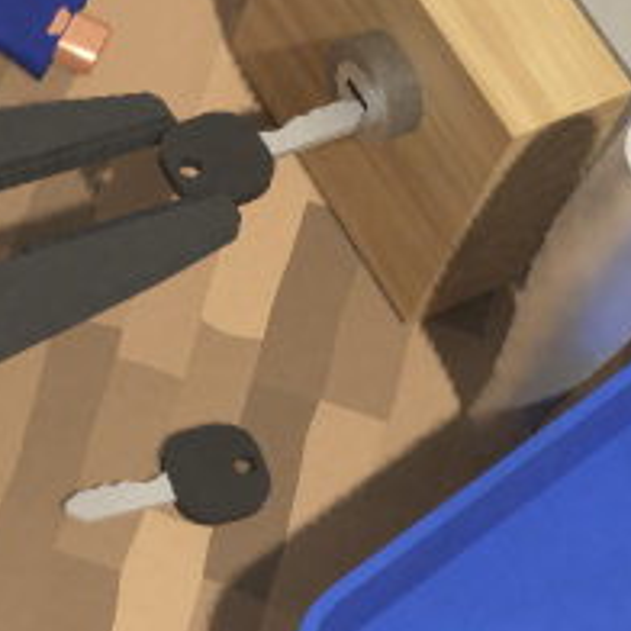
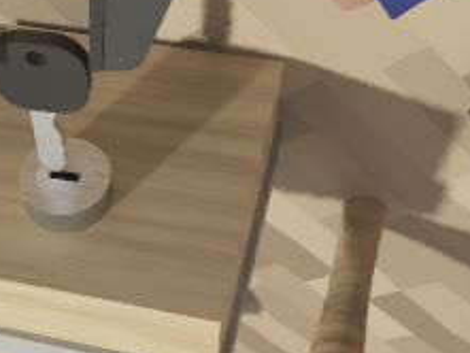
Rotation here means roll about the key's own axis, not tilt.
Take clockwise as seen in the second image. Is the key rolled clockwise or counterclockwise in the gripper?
Clockwise
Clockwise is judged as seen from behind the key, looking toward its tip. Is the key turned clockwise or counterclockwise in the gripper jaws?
Clockwise
